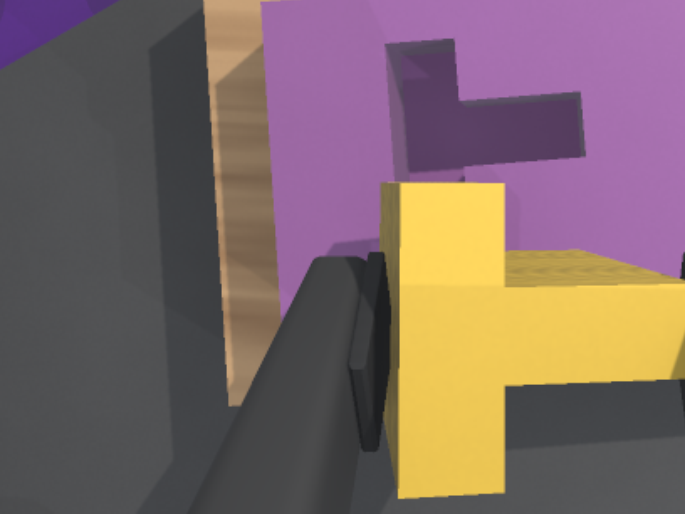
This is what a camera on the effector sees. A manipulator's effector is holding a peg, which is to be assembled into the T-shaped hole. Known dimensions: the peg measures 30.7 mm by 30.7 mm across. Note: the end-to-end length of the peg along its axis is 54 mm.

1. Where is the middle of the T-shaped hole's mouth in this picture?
[487, 131]
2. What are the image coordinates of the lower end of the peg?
[481, 283]
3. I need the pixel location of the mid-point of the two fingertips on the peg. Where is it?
[533, 294]
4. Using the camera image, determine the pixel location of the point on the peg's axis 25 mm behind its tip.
[507, 302]
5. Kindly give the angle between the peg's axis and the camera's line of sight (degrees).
9
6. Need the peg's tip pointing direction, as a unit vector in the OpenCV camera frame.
[-0.18, 0.07, 0.98]
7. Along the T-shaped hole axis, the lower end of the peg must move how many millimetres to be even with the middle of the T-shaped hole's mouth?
Unclear from nearly end-on: about 0 to 15 mm. A look from the side would settle it.
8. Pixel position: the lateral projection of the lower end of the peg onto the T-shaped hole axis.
[483, 129]
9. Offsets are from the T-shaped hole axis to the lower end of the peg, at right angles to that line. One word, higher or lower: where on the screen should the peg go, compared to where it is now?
higher
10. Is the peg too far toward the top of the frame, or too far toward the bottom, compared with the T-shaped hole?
Too far toward the bottom
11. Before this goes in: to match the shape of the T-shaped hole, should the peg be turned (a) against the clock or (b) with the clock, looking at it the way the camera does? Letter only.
a
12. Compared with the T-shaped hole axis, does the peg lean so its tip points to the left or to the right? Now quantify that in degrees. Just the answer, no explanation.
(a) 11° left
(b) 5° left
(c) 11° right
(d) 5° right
a
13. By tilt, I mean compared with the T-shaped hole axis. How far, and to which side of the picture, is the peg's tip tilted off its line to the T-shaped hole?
11° to the left
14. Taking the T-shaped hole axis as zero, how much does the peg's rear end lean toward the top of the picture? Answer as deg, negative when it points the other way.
1
